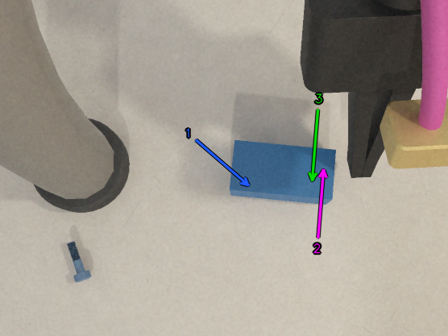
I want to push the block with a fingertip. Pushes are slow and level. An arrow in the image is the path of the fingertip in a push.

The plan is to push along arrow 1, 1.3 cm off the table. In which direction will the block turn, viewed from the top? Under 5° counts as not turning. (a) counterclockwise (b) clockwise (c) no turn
a
